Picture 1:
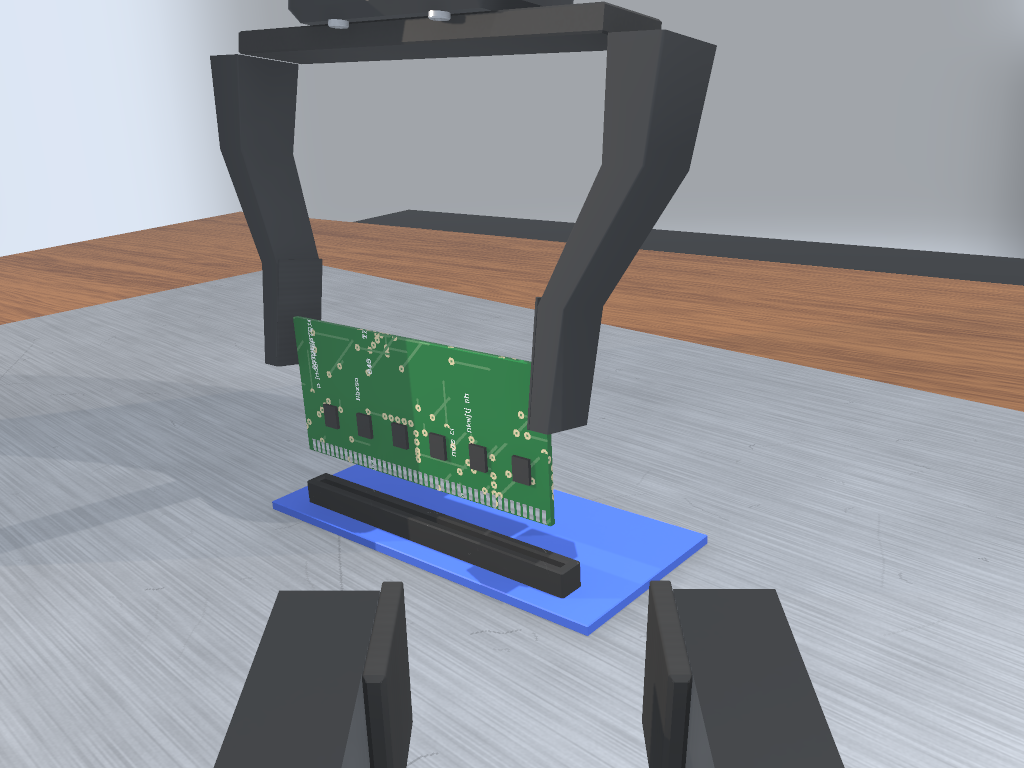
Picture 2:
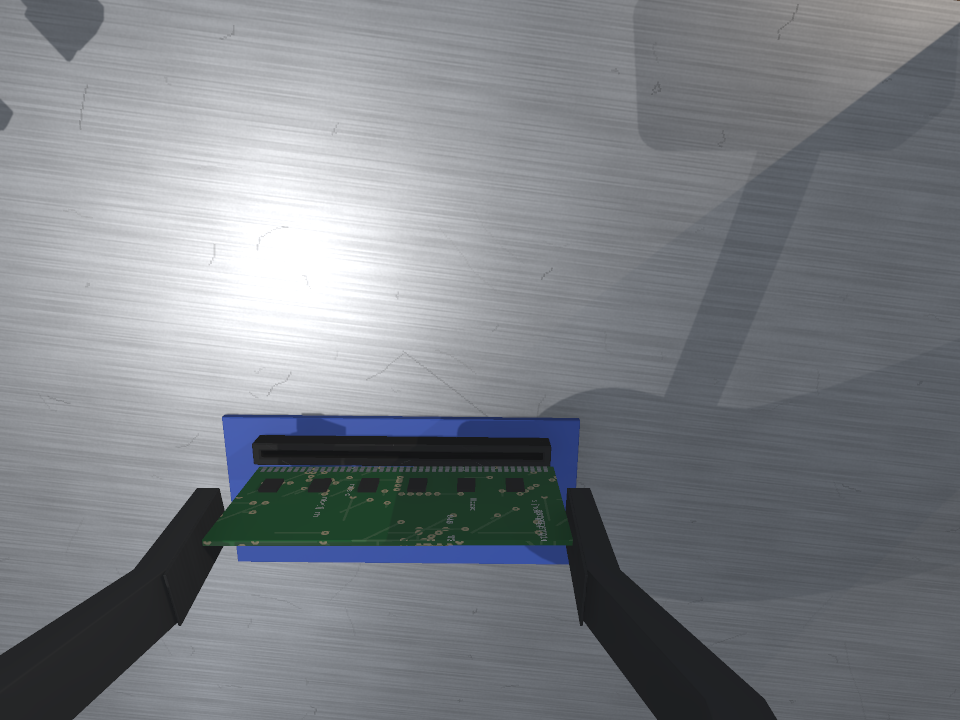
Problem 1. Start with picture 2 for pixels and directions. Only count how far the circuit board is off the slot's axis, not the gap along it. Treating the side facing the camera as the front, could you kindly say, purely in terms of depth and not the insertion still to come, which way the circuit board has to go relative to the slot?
Toward the back

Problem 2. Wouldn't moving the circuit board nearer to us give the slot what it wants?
No

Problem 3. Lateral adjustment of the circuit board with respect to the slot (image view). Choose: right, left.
Left
